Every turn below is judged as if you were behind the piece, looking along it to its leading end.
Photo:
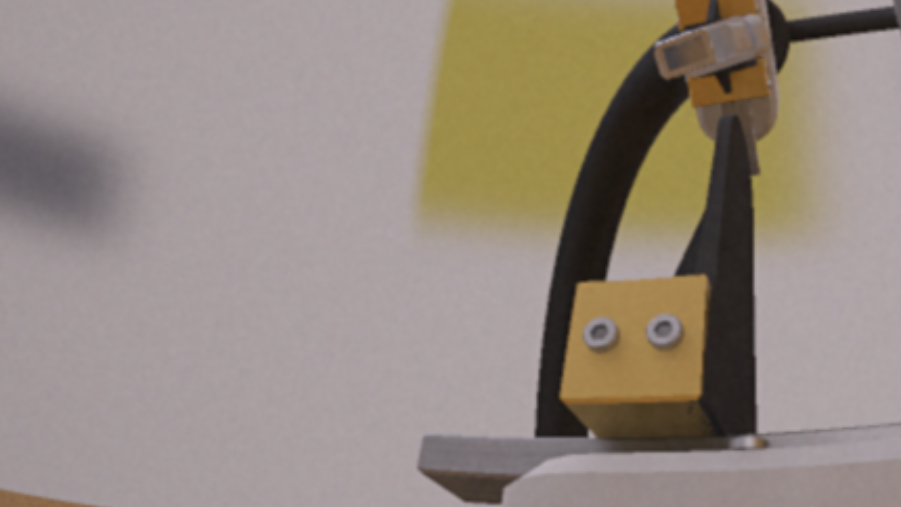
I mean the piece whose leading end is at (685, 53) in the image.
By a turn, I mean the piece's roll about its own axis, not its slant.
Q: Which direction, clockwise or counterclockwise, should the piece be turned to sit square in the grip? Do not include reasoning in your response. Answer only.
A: Counterclockwise
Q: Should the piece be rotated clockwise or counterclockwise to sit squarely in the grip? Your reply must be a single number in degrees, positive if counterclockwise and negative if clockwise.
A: 9
